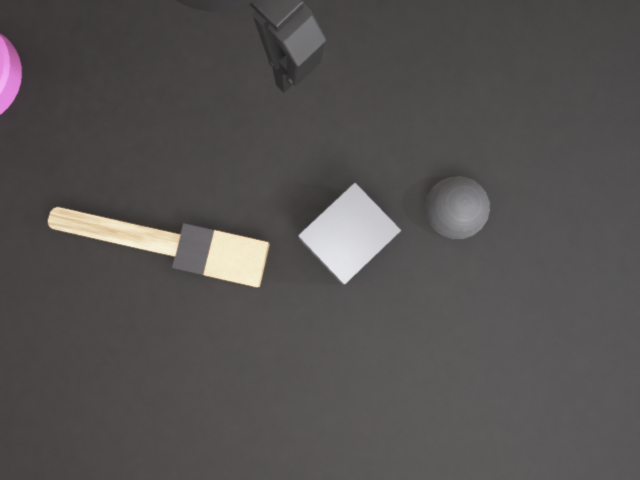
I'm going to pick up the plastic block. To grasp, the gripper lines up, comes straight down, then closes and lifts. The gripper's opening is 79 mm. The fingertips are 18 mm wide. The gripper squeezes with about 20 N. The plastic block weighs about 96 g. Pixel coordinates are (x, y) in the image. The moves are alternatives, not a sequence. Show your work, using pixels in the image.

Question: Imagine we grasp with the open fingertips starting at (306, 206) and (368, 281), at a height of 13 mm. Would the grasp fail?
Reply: Way in: clear.
The fingers overlap it by 21 mm from their tips.
Width at the pads: 52 mm
Once gripped, the pads press on it head-on.
Weight: about 96 g
Center of mass: (348, 235), 11 mm horizontally from the middle of where it's gripped
The pads can hold that.
Answer: No

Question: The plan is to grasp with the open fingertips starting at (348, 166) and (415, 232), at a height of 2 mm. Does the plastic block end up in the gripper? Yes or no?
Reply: Way in: clear.
Between the pads: nothing. They close 3 mm to the side of it.
Answer: No

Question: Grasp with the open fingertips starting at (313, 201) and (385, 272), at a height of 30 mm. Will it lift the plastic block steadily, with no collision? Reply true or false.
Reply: Way in: clear.
The fingers overlap it by 4 mm from their tips.
Width at the pads: 51 mm
Once gripped, the pads press on it head-on.
Weight: about 96 g
Center of mass: (348, 235), 2 mm horizontally from the middle of where it's gripped
The pads can hold that.
Answer: true

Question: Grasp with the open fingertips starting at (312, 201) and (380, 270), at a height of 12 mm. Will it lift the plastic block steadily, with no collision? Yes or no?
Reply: Way in: clear.
The fingers overlap it by 23 mm from their tips.
Width at the pads: 51 mm
Once gripped, the pads press on it head-on.
Weight: about 96 g
Center of mass: (348, 235), 1 mm horizontally from the middle of where it's gripped
The pads can hold that.
Answer: Yes

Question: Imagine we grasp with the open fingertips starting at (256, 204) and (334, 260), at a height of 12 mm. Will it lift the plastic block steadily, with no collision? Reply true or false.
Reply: Way in: a finger hits the plastic block at (349, 255).
Answer: false

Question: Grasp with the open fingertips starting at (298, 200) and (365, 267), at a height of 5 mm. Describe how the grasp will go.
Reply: Way in: clear.
The fingers overlap it by 30 mm from their tips.
Width at the pads: 51 mm
Once gripped, the pads press on it head-on.
Weight: about 96 g
Center of mass: (348, 235), 8 mm horizontally from the middle of where it's gripped
The pads can hold that.
Answer: It's held firmly, and lifts cleanly.

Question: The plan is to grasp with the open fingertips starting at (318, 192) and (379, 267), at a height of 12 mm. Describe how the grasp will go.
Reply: Way in: clear.
The fingers overlap it by 22 mm from their tips.
Width at the pads: 52 mm
Once gripped, the pads press on it head-on.
Weight: about 96 g
Center of mass: (348, 235), 4 mm horizontally from the middle of where it's gripped
The pads can hold that.
Answer: It's held firmly, and lifts cleanly.

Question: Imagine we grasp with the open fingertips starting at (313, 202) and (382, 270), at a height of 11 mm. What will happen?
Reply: Way in: clear.
The fingers overlap it by 23 mm from their tips.
Width at the pads: 51 mm
Once gripped, the pads press on it head-on.
Weight: about 96 g
Center of mass: (348, 235), 1 mm horizontally from the middle of where it's gripped
The pads can hold that.
Answer: It's held firmly, and lifts cleanly.
